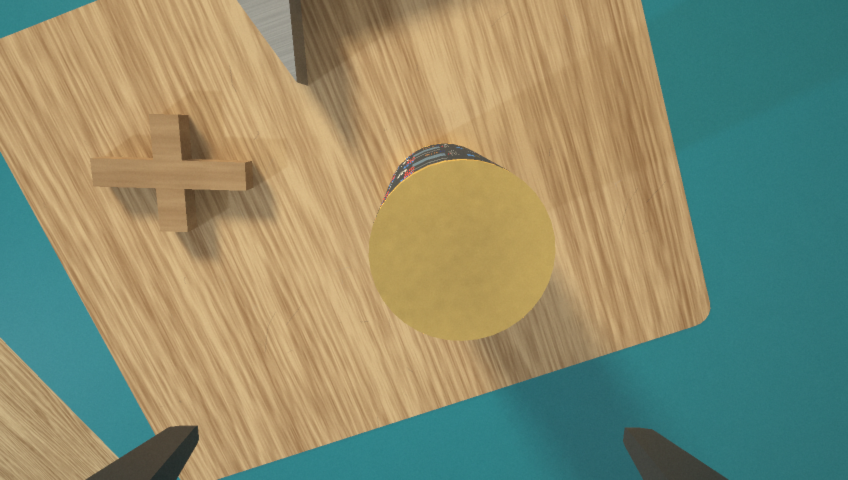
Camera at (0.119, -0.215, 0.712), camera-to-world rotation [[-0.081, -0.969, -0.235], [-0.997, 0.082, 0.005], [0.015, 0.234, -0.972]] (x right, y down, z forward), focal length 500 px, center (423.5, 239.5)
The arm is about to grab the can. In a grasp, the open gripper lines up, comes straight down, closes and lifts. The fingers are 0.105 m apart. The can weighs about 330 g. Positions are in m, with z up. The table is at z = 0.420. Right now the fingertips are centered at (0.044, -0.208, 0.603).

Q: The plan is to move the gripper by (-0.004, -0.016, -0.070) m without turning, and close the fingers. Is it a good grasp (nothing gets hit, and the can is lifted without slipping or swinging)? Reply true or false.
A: false

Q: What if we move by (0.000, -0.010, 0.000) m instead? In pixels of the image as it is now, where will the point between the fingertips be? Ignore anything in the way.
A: (453, 430)

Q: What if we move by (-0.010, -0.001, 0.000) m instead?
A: (419, 466)
